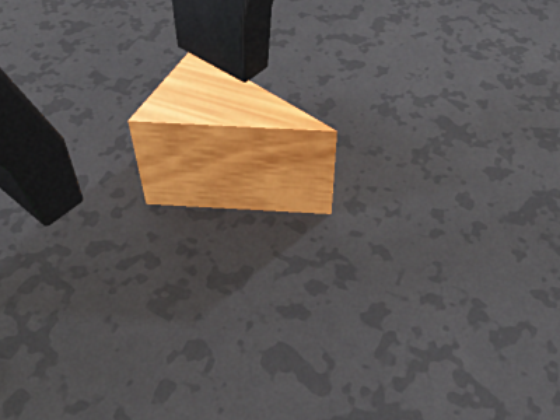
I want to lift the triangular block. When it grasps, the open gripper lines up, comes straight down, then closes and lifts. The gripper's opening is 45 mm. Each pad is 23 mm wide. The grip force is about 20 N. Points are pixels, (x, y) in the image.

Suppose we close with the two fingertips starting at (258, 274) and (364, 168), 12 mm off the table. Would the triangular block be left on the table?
No
